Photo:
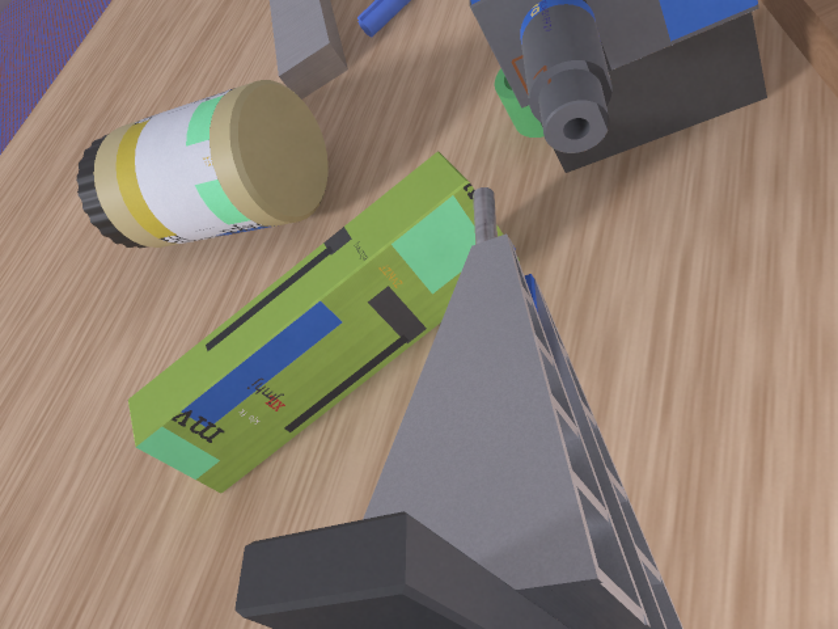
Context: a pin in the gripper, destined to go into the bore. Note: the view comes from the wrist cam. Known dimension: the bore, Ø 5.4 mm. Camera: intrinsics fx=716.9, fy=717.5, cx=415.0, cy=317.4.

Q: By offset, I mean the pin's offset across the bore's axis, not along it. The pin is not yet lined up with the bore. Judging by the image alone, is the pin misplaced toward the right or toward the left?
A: Toward the left
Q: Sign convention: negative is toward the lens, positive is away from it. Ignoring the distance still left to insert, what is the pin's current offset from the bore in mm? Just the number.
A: 1
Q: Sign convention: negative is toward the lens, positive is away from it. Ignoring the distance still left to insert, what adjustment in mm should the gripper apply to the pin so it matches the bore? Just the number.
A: -1
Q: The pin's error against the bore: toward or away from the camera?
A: Away
